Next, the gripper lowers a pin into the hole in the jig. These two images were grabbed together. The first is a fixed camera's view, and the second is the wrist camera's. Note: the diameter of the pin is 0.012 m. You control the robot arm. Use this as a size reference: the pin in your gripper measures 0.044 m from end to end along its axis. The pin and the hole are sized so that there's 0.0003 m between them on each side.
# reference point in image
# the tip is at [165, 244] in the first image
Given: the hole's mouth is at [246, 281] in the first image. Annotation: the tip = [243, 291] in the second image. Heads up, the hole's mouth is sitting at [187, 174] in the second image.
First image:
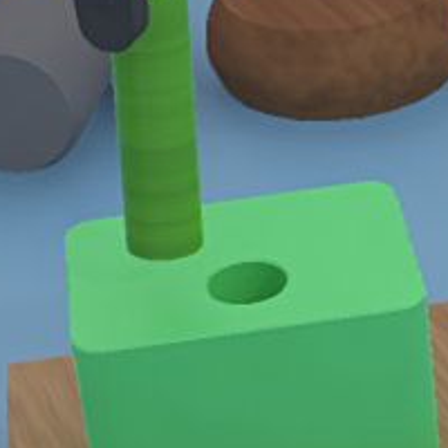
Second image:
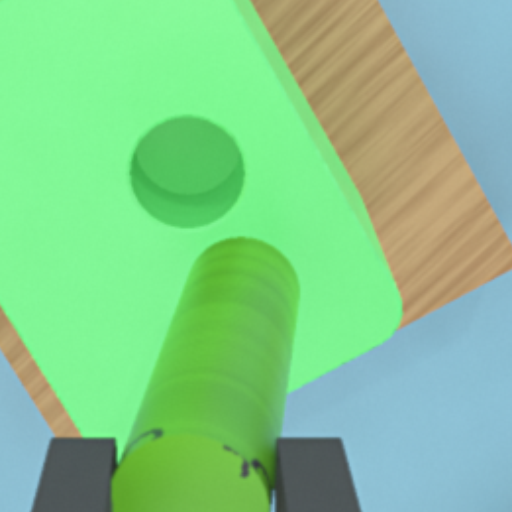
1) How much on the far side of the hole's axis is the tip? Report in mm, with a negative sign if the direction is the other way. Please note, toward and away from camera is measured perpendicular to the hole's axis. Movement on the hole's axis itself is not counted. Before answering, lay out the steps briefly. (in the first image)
The first image: tip at [165, 244], hole at [246, 281]
The second image: tip at [243, 291], hole at [187, 174]
Let g be the gap along the axis, d the offset away from the first image's camera, and s the offset to the right in the first image
s ≈ -11.7 mm
In the first image it looks 7.1 mm out along the axis: 0.85 g + 0.53 d + 0.01 s = 7.1
In the second image it looks 6.1 mm across the axis (right is positive): -0.86 d - 0.51 s = 6.1
Solving: g = 8.6 mm, d = -0.2 mm
Final answer: -0.2

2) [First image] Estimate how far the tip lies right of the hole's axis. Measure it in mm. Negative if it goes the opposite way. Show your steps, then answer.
Tip at [165, 244], hole at [246, 281]
Gap along the axis ≈ 8.6 mm
Pushed straight in, it lands at [172, 292]
Its miss has a component of 75.5 px left
Scale that way ≈ 6.45 px/mm
Offset = 75.5 / 6.45 = 11.7 mm
Final answer: -11.7

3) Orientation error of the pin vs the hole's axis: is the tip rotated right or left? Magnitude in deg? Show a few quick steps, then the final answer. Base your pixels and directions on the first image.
Tip at [165, 244]
30 mm back along its center line: [151, 61]
If it were straight, that would be at [139, 71]
The difference has a component of 12.8 px right
At about 6.75 px/mm, that's 12.8 / 6.75 = 1.9 mm
Its rear end leans asin(1.9 / 30) = 4° that way, so its tip points left
Final answer: 4° left

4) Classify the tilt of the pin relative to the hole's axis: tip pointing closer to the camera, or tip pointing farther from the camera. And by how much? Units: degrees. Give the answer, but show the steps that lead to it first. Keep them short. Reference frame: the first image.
If it were straight, the pin would be seen about 59° from end-on
It's seen about 65° from end-on
Its rear end leans 65 - 59 = 6° farther from the camera, so its tip points closer to the camera
Final answer: 6° closer
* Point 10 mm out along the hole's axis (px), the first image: [239, 225]
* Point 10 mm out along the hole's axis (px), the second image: [186, 201]
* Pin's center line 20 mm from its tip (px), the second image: [223, 371]
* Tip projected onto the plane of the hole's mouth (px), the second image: [240, 262]
